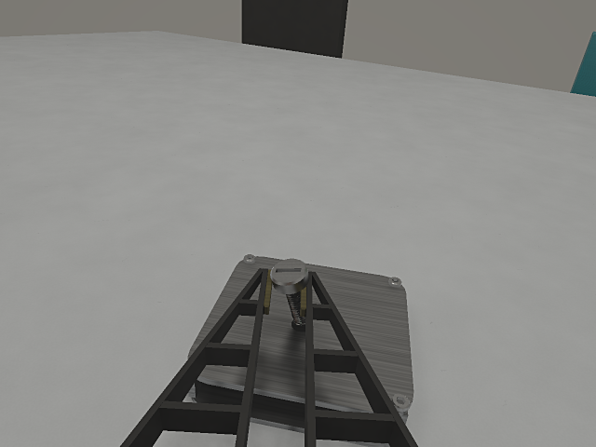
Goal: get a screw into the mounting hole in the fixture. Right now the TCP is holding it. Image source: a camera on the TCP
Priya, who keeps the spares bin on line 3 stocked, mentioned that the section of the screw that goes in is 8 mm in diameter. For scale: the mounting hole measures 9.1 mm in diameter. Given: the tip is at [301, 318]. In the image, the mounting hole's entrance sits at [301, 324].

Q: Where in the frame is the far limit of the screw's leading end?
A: [302, 311]
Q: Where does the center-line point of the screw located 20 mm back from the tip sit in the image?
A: [293, 287]
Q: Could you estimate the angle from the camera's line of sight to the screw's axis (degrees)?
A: 40
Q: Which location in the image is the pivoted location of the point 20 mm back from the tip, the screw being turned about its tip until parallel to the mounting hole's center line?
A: [305, 282]
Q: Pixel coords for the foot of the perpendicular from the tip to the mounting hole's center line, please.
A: [301, 320]
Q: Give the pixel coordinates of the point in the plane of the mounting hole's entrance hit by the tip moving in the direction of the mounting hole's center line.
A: [301, 322]
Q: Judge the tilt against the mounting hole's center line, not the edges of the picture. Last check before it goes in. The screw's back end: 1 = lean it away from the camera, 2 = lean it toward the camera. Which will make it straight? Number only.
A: 1
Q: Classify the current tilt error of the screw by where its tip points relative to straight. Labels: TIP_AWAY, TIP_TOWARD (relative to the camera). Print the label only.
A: TIP_AWAY
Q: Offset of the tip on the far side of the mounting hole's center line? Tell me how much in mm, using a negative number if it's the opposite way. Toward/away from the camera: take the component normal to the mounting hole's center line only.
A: +1.3
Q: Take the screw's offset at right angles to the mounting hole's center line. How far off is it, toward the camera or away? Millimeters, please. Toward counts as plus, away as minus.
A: -1.3 mm
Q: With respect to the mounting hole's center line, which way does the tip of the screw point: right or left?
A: right
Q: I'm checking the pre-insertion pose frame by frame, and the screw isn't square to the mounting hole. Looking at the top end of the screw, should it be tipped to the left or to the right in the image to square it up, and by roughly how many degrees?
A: To the right, about 14°
